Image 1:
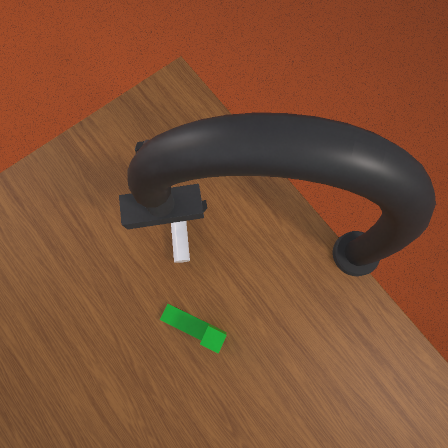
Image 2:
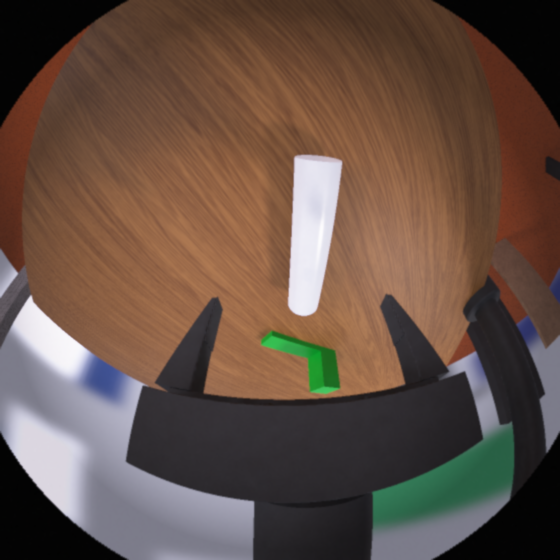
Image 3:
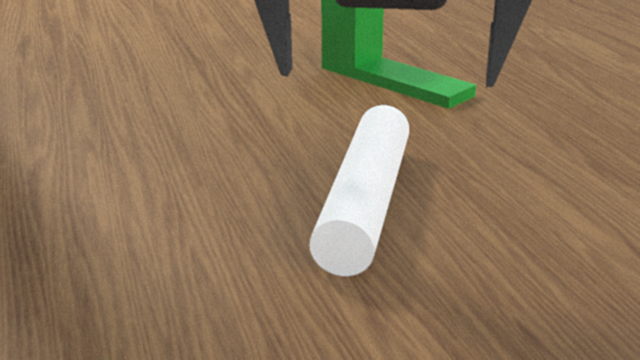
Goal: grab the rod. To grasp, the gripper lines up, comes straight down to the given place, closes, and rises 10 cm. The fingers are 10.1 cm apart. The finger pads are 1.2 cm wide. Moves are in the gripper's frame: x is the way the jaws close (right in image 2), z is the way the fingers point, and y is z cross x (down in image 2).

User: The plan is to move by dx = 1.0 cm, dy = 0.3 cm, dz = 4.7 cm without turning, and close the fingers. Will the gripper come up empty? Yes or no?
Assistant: Yes

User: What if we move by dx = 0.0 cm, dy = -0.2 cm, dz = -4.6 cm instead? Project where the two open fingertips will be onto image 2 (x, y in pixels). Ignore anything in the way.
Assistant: (201, 372) and (408, 364)

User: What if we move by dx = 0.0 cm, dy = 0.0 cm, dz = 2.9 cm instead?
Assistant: (229, 272) and (369, 270)

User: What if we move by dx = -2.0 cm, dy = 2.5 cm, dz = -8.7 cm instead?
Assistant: (176, 447) and (364, 455)

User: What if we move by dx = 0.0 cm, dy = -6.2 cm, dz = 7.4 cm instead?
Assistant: (230, 169) and (364, 170)

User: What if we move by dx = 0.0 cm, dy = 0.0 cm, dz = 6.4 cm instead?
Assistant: (238, 245) and (356, 244)

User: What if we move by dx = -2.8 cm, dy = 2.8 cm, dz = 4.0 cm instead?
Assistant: (208, 288) and (326, 287)

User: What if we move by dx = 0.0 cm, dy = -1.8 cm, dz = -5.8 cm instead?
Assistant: (181, 384) and (432, 372)
